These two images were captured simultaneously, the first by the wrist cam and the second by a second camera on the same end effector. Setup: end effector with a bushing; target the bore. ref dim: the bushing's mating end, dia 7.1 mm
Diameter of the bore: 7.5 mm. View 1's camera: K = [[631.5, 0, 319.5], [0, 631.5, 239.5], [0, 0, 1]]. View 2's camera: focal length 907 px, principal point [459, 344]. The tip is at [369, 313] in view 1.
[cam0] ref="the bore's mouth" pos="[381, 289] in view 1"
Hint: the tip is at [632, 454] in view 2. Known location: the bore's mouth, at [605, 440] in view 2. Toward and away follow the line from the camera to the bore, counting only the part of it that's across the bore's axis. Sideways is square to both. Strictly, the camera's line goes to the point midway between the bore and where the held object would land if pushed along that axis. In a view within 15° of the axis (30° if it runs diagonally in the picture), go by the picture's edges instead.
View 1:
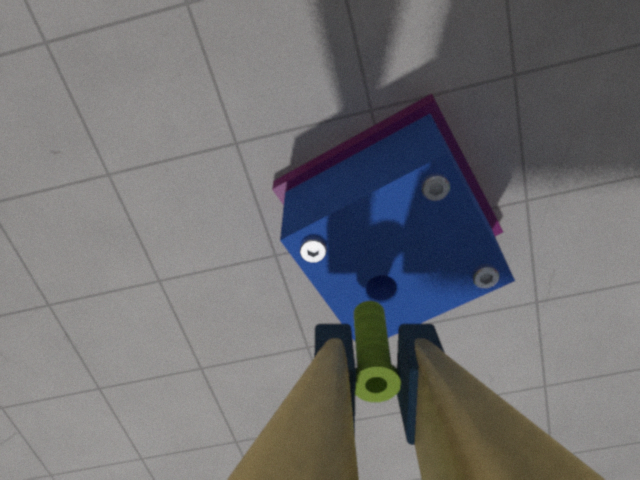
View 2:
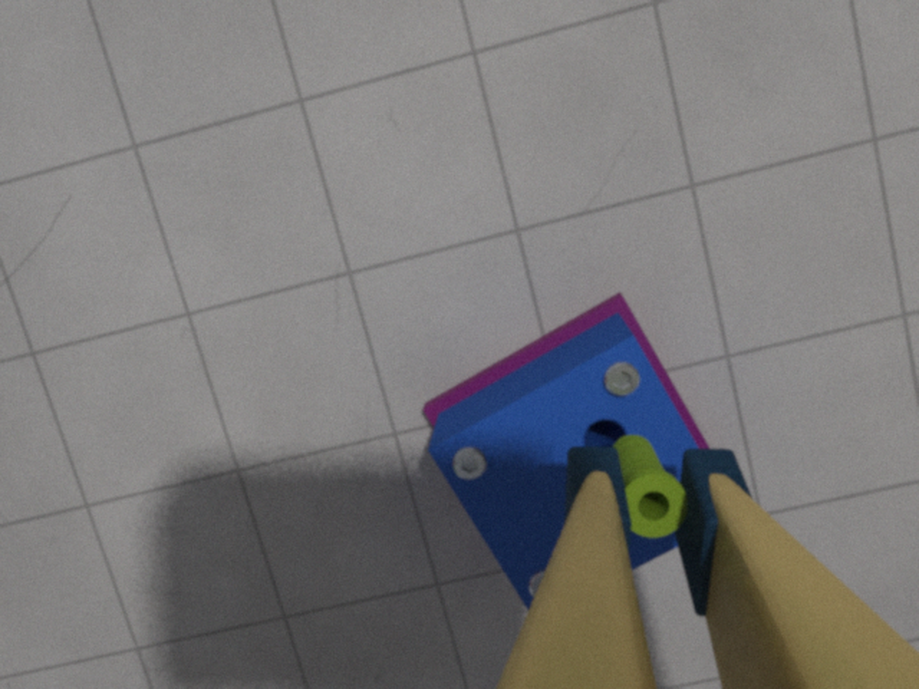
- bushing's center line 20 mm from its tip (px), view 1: [375, 375]
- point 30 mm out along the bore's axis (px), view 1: [394, 378]
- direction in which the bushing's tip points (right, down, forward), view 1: [0.00, -0.52, 0.85]
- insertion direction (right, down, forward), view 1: [0.00, -0.52, 0.85]
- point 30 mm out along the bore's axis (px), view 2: [626, 504]
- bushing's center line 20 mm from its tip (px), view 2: [650, 499]
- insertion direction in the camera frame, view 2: [0.06, -0.20, 0.98]
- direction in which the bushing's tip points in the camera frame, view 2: [0.05, -0.20, 0.98]
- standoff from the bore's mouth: 0.9 cm
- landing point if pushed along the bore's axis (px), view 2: [626, 439]
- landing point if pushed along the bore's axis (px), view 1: [366, 290]
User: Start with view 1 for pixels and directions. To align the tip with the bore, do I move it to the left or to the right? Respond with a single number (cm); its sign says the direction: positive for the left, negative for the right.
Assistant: -0.4
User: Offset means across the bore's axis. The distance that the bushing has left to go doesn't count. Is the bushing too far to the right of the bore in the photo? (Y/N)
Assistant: N
